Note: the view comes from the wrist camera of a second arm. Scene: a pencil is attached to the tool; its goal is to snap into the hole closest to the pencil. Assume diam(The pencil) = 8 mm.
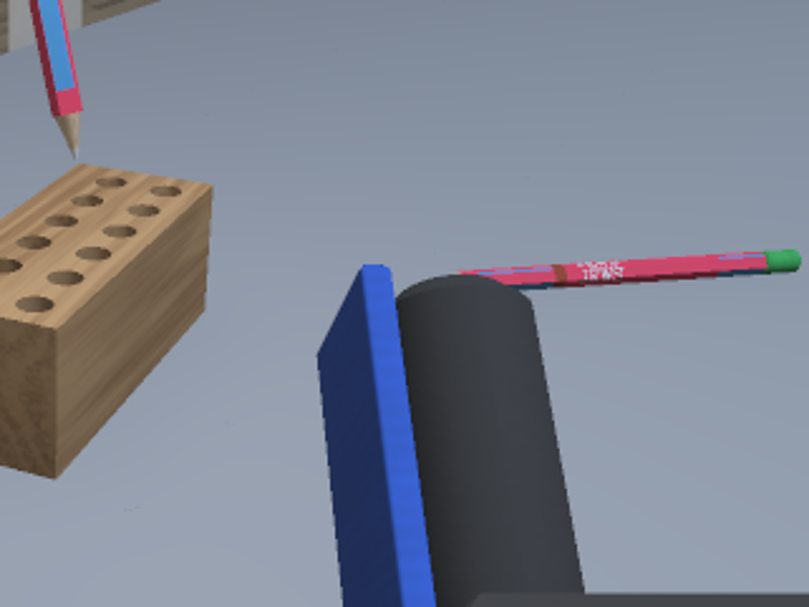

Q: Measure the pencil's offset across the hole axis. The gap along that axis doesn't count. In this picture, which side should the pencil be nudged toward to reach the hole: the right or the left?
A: It should be nudged toward the left.

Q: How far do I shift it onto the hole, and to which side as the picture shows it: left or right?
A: 2.5 mm to the left

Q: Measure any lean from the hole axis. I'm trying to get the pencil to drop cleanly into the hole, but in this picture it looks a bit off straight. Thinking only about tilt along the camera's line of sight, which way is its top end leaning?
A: Away from the camera

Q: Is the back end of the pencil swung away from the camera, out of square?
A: Yes

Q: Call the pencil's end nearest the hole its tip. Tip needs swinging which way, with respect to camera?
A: Away from the camera.

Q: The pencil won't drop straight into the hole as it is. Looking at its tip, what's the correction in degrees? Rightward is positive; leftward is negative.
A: -12°

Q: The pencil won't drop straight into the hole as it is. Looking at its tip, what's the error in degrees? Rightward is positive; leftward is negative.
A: +12°

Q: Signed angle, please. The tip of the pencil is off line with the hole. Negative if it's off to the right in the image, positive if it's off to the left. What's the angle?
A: -12°
